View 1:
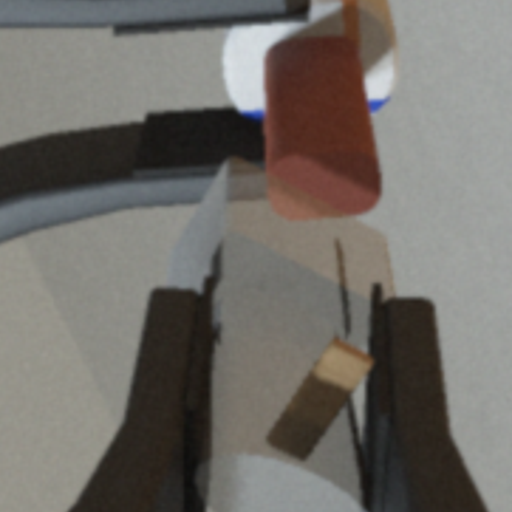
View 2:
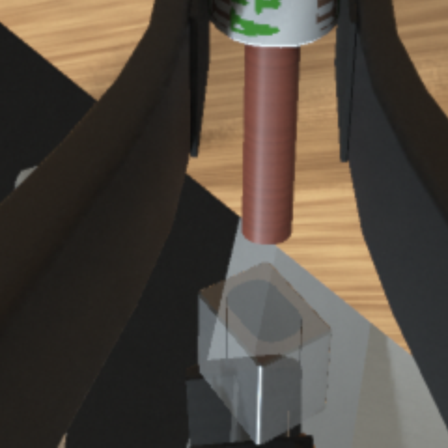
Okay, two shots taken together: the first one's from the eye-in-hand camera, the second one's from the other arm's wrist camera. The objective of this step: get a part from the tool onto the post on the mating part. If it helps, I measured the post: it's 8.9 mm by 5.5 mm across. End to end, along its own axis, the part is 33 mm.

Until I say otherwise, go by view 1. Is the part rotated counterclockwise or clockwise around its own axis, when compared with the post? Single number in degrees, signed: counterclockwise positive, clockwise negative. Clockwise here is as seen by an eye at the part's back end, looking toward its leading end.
-35
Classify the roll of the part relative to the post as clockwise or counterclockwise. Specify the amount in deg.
35° clockwise
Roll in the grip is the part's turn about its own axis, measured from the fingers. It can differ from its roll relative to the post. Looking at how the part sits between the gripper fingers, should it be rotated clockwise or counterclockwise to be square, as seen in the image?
Counterclockwise
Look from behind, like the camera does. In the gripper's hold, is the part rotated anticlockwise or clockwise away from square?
It's rotated clockwise by 28 degrees.
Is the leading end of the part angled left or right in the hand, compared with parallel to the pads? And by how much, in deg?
3° left
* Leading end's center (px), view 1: [277, 248]
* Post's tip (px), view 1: [324, 186]
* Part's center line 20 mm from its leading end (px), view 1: [283, 387]
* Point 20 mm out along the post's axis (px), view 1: [337, 306]
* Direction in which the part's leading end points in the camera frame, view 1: [-0.03, -0.51, 0.86]
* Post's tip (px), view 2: [267, 216]
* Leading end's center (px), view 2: [264, 309]
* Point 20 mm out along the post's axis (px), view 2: [263, 345]
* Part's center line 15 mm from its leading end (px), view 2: [261, 401]
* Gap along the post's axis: 10.2 mm
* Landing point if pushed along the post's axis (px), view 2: [266, 240]
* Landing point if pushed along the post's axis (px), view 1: [274, 190]
